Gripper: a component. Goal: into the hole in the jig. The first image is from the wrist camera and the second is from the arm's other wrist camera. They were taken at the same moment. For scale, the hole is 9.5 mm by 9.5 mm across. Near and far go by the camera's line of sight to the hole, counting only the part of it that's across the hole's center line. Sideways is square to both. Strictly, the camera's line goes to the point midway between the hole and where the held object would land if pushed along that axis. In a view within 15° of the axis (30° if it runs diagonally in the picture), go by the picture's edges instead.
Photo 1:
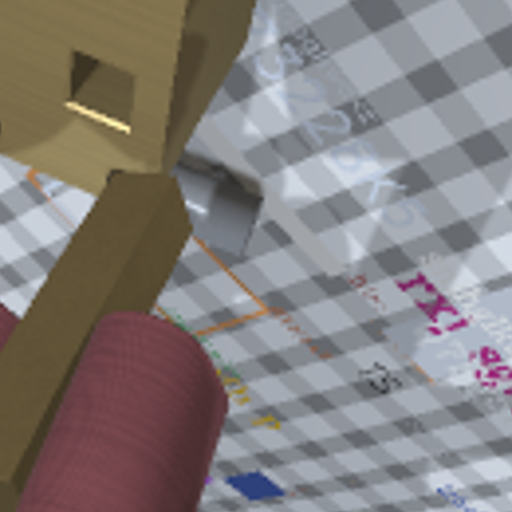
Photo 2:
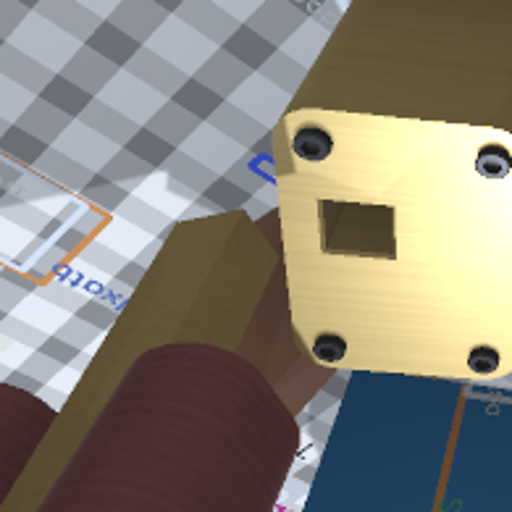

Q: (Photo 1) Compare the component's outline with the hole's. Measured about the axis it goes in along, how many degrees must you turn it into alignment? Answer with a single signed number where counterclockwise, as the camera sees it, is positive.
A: -23 degrees

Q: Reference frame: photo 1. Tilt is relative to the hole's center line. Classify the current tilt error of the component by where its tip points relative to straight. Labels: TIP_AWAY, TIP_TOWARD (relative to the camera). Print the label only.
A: TIP_AWAY

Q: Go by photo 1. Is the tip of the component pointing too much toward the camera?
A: No

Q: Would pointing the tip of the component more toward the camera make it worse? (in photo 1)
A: No

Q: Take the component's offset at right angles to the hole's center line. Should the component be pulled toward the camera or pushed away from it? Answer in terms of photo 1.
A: pulled

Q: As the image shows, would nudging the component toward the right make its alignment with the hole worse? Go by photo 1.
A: Yes

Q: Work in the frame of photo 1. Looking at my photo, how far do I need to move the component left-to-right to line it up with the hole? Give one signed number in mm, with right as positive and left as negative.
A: -14.2 mm

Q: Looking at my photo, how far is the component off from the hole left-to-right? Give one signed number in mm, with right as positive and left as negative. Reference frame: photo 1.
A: +14.2 mm
